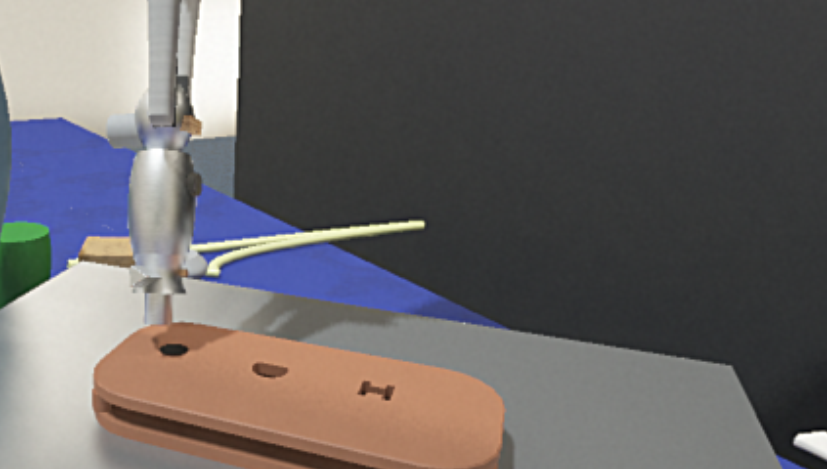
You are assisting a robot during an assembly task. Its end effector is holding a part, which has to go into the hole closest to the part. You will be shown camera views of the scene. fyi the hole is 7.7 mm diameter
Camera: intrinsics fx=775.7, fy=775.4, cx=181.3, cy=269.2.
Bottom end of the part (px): (158, 324)
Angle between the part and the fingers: 0°
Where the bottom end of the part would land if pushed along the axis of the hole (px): (158, 348)
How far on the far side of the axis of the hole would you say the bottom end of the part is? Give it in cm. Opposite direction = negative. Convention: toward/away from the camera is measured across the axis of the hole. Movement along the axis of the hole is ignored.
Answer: 0.06
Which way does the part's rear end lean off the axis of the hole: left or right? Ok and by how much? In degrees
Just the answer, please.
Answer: Right, 2°
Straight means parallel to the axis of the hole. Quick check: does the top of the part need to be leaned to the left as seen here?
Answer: Yes.
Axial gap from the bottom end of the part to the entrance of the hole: 0.69 cm
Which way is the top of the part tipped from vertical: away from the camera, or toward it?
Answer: away
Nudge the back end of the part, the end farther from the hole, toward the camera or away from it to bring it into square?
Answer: Toward the camera
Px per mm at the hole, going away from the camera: 1.7
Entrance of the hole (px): (173, 349)
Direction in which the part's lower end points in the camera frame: [-0.03, 1.00, -0.02]
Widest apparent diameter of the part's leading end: 29 px
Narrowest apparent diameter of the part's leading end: 1 px
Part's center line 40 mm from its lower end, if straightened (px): (157, 170)
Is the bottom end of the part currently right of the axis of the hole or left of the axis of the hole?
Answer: Left
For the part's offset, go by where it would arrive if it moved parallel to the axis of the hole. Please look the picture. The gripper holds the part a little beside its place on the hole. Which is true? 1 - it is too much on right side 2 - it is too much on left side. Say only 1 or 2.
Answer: 2
